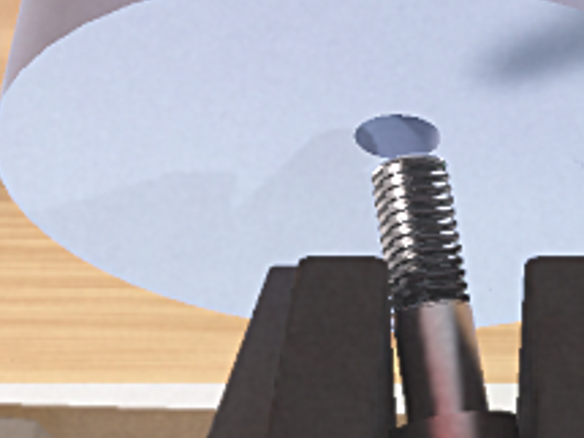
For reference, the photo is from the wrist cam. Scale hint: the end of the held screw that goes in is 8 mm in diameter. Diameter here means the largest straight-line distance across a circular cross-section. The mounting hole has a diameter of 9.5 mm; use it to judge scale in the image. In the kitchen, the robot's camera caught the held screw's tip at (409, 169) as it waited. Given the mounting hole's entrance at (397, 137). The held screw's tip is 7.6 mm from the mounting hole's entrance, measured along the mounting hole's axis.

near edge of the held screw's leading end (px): (410, 153)
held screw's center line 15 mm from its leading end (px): (431, 311)
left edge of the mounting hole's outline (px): (354, 136)
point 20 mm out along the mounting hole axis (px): (393, 308)
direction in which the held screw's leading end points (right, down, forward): [-0.16, -0.93, 0.33]
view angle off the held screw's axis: 66°
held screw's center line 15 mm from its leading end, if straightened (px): (406, 308)
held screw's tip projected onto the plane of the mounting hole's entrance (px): (410, 105)
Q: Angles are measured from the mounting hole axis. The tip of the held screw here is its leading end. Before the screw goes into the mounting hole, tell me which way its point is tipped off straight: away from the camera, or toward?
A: Toward
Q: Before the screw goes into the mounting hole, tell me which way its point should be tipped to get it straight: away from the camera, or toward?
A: Away
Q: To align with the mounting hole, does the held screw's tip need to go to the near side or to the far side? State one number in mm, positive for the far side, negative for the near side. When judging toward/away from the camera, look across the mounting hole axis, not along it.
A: 7
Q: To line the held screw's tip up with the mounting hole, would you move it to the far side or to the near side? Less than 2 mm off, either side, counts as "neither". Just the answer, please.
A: far side
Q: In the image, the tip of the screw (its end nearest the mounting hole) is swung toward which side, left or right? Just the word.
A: left
